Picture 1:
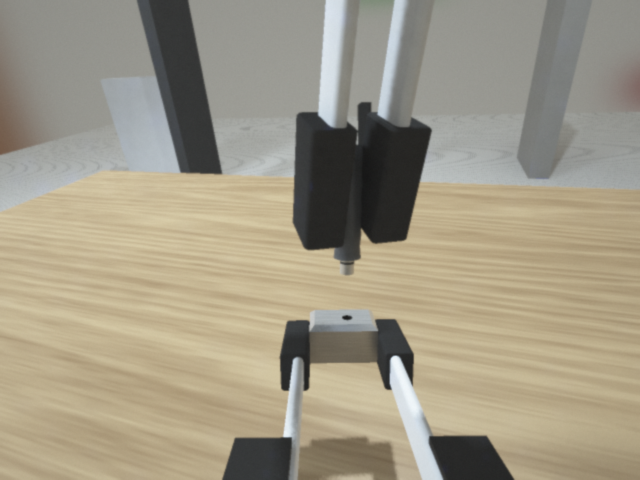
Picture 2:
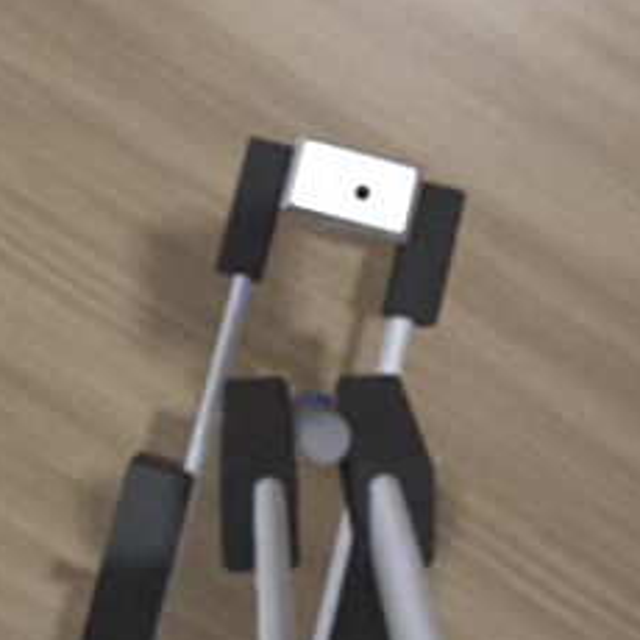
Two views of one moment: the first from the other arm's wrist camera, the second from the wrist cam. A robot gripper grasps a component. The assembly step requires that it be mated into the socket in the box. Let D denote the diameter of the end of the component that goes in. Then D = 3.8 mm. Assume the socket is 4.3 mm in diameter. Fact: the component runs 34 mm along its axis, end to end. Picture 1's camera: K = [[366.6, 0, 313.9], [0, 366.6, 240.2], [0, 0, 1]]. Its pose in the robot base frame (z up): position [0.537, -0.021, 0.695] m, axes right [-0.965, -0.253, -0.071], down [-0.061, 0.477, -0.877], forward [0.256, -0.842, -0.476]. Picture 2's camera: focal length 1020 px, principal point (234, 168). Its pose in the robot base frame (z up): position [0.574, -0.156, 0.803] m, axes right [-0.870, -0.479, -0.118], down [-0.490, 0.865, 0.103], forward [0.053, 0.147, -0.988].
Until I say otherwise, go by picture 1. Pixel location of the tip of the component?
(346, 273)

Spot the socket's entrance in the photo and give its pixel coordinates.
(347, 317)

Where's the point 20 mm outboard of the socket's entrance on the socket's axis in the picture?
(347, 271)

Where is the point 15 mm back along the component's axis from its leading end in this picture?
(347, 218)

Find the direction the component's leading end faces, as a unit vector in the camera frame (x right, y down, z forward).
[0.01, 0.97, 0.24]

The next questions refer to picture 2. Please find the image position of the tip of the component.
(305, 409)

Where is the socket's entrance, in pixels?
(362, 192)

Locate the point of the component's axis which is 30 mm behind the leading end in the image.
(321, 433)

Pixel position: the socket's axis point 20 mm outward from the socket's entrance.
(374, 185)

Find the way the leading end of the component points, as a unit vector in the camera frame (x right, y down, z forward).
[-0.01, 0.13, 0.99]

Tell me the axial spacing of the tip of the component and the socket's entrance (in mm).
34.9 mm

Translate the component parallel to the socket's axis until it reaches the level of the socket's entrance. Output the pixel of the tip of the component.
(295, 385)

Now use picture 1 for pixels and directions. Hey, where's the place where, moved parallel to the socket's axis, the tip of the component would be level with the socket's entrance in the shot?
(346, 383)

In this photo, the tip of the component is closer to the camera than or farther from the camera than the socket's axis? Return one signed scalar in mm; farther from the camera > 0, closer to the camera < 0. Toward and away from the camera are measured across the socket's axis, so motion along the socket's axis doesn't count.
-40.7

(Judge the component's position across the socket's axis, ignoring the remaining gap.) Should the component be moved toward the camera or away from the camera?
away from the camera
